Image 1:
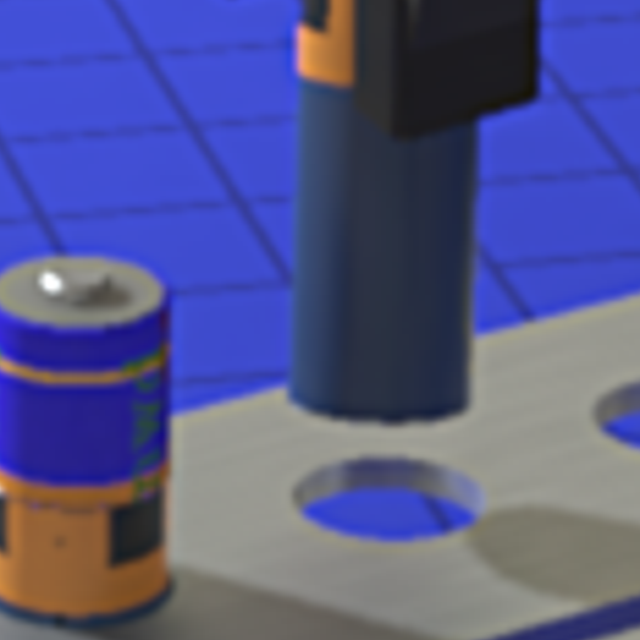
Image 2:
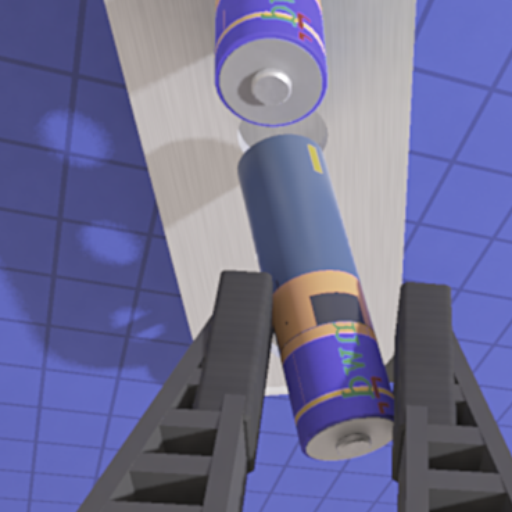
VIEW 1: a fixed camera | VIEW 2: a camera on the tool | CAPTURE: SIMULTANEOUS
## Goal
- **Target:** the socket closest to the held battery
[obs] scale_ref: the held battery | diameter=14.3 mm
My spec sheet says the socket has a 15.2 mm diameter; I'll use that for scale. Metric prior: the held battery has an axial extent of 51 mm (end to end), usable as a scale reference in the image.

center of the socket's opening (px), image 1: (389, 498)
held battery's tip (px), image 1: (379, 406)
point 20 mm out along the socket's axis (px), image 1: (394, 264)
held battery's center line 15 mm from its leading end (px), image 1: (385, 217)
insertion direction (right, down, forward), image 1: [0.00, 0.95, 0.30]
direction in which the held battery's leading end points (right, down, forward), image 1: [-0.02, 0.99, 0.10]
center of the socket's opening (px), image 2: (283, 136)
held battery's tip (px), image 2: (280, 164)
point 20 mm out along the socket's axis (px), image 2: (286, 221)
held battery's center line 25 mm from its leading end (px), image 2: (313, 290)
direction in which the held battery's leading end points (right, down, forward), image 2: [-0.25, -0.87, 0.44]
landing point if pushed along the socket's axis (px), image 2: (279, 129)
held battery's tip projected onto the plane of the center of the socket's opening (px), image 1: (377, 505)

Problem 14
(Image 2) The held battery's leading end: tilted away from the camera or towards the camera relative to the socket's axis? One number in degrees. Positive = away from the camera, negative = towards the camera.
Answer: -7

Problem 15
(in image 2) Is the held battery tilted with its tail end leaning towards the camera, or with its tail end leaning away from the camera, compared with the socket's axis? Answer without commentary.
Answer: away

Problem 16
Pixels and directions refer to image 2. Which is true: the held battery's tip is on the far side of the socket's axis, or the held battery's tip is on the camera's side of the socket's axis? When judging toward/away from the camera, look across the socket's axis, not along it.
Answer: camera's side

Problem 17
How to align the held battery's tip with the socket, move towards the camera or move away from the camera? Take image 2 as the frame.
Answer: away

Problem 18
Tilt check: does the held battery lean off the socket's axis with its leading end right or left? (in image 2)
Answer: left
